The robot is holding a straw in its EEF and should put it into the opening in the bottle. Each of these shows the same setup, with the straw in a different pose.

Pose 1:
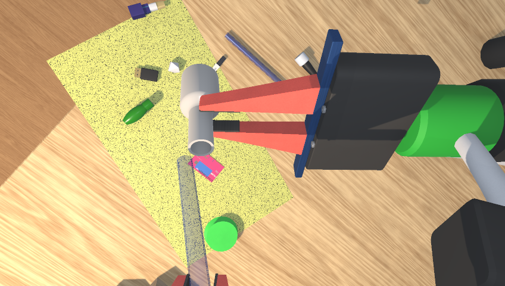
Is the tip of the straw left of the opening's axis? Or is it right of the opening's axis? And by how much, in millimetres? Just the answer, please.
left, 10 mm
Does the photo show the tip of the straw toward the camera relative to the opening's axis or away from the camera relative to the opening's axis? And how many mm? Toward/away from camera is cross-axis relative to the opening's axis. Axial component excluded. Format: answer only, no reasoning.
away, 5 mm
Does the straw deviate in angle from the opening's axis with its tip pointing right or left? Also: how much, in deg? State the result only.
left, 7°
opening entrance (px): [201, 148]
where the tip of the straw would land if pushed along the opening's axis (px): [184, 153]
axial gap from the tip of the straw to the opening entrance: 6 mm

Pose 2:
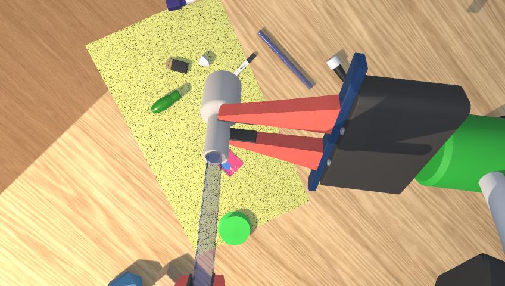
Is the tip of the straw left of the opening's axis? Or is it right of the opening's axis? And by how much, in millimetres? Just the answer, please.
0 mm
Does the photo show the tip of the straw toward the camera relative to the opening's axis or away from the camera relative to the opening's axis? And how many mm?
toward, 3 mm
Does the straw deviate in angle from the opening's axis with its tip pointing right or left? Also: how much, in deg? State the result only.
left, 1°
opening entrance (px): [215, 157]
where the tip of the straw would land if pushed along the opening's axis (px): [215, 154]
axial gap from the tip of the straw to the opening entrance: 3 mm

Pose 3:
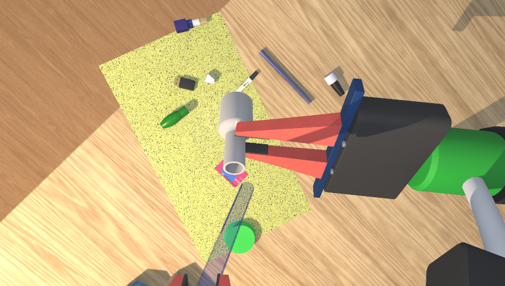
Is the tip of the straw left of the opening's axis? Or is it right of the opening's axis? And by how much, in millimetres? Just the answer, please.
right, 10 mm
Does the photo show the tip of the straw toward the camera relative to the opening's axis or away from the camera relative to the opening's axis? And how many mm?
toward, 6 mm
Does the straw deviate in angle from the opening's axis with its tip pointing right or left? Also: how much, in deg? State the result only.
right, 14°
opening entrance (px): [234, 168]
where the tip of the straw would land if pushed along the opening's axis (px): [247, 163]
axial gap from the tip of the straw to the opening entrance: 20 mm

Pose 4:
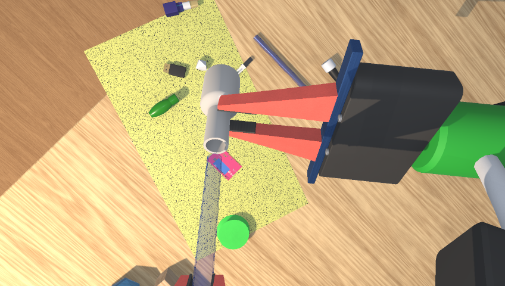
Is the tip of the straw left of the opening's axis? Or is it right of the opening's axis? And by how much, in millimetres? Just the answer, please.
0 mm
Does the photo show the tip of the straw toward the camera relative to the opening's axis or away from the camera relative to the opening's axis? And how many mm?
0 mm
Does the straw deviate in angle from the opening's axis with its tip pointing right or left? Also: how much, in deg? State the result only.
0°
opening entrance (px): [215, 145]
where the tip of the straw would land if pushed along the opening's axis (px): [215, 145]
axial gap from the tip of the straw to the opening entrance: 10 mm

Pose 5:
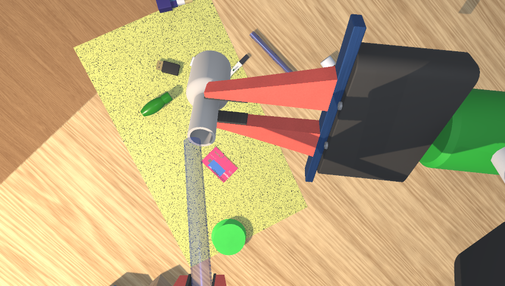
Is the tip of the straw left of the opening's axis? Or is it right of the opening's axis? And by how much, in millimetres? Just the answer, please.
left, 5 mm
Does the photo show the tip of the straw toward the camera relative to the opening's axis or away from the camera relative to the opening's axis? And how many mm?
toward, 1 mm
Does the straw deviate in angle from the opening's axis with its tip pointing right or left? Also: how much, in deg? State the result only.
left, 12°
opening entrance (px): [201, 137]
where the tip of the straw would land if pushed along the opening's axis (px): [193, 134]
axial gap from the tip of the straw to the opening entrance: 5 mm

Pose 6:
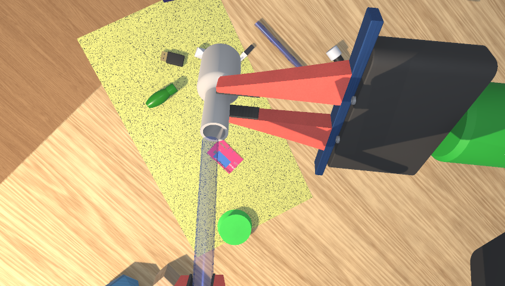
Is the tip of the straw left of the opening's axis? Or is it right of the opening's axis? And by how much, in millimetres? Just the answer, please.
left, 2 mm
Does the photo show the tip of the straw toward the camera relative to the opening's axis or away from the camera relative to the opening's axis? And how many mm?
away, 1 mm
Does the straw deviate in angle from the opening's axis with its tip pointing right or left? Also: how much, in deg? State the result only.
left, 3°
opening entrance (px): [214, 132]
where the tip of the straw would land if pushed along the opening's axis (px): [211, 133]
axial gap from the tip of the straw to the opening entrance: 5 mm

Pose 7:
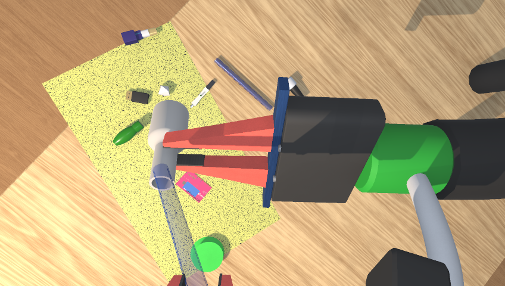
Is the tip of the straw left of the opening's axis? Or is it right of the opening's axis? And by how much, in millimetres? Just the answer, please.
left, 2 mm
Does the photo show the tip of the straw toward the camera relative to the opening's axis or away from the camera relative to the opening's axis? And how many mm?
toward, 17 mm
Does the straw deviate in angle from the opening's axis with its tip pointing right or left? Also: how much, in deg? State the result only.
left, 18°
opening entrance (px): [161, 183]
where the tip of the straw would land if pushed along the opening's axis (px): [160, 166]
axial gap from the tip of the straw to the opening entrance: 2 mm

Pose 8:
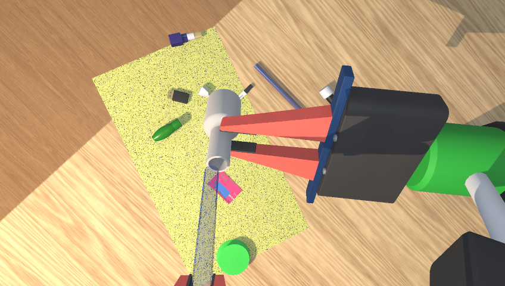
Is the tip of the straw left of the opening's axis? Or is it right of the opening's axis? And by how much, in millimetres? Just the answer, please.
left, 4 mm
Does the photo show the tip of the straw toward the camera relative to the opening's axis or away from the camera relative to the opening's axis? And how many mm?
toward, 2 mm
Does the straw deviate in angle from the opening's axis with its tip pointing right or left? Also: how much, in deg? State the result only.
left, 1°
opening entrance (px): [217, 164]
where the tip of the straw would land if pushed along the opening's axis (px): [212, 161]
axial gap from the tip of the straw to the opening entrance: 8 mm
